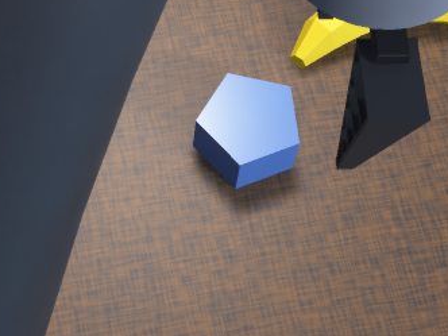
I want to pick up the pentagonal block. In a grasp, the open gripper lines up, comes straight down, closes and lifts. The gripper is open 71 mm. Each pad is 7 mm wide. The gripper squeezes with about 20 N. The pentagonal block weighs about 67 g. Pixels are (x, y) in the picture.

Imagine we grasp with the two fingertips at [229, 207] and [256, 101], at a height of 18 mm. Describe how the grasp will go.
A finger hits the pentagonal block on the way in.
